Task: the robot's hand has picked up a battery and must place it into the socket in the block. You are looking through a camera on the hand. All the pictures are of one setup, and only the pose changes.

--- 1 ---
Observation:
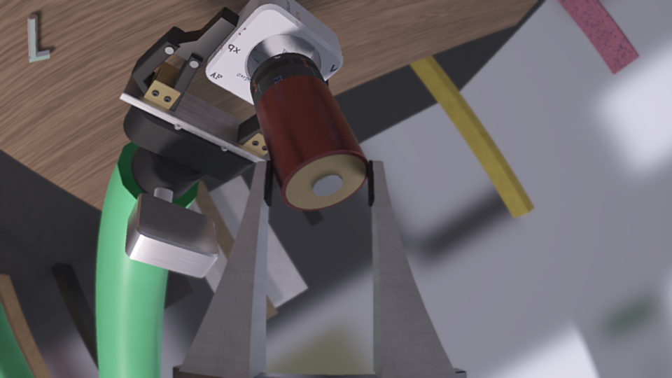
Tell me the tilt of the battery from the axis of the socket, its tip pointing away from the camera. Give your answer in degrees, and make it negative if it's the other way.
1
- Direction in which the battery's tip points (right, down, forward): [-0.33, -0.78, 0.53]
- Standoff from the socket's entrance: 13.1 mm

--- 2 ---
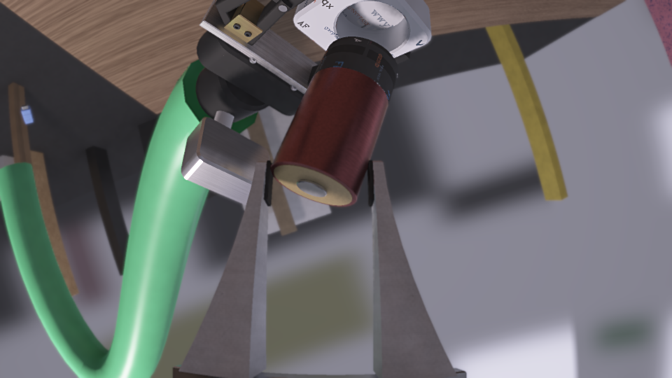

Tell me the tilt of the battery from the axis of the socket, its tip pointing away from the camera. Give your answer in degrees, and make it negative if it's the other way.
0
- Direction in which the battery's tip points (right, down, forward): [0.32, -0.88, 0.35]
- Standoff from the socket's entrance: 26.4 mm

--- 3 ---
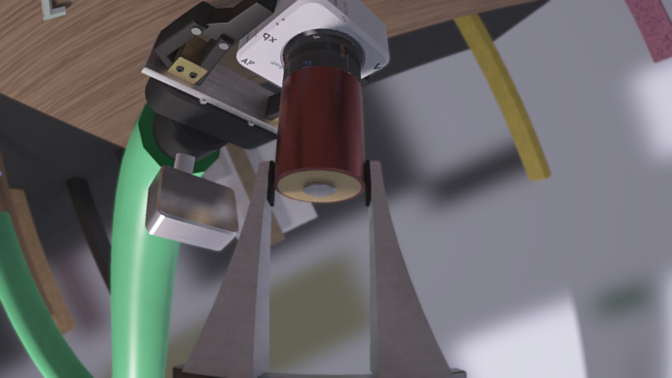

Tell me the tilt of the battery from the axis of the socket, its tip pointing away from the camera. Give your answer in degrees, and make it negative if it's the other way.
0
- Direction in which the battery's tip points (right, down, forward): [0.00, -0.93, 0.37]
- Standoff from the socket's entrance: 0.2 mm

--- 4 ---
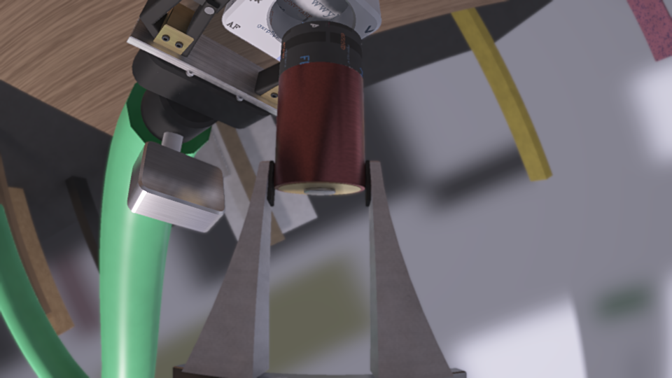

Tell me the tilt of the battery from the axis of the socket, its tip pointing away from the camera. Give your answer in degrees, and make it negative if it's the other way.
-14
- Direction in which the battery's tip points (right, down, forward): [0.00, -0.99, 0.15]
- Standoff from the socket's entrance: 9.7 mm

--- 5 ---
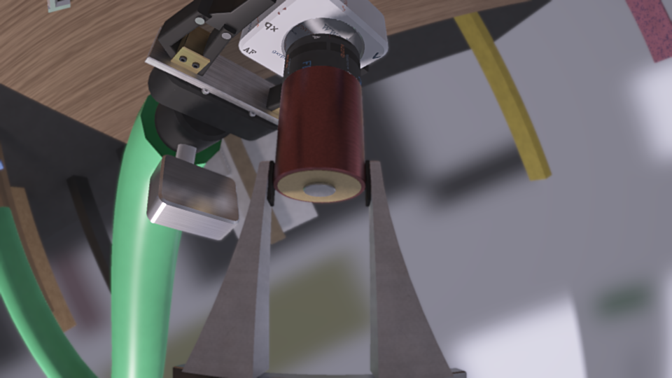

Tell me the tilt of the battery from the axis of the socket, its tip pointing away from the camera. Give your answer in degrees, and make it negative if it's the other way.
0
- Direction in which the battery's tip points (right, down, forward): [0.00, -0.93, 0.37]
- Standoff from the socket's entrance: 6.9 mm

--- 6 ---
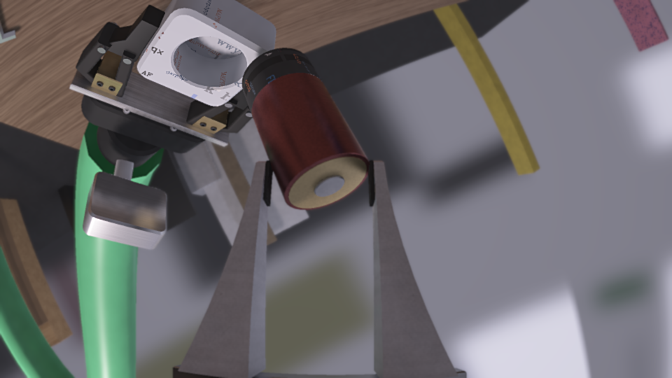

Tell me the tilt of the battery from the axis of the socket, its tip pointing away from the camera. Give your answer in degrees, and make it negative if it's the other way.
14
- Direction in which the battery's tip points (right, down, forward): [-0.39, -0.80, 0.45]
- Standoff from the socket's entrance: 6.7 mm

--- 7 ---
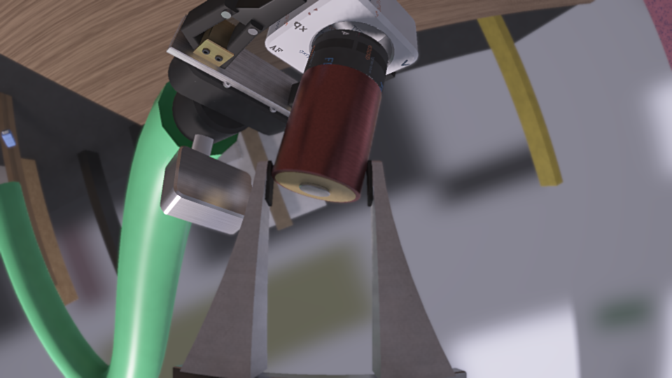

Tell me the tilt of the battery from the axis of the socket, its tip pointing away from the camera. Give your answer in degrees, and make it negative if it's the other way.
-4
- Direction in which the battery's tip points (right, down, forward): [0.22, -0.94, 0.27]
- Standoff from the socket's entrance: 4.2 mm

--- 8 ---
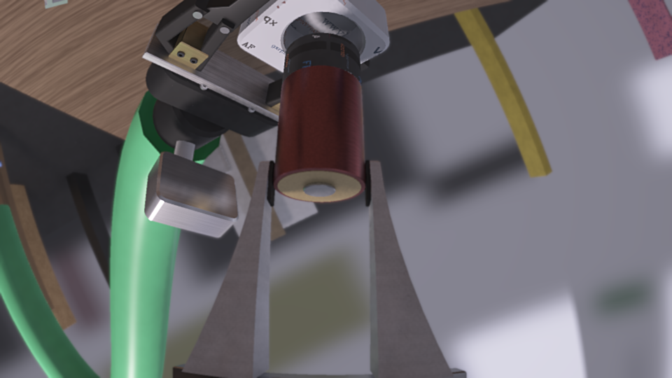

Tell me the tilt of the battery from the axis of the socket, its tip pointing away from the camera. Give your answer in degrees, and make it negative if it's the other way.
0
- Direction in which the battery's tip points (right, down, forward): [0.00, -0.93, 0.36]
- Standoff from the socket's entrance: 6.8 mm
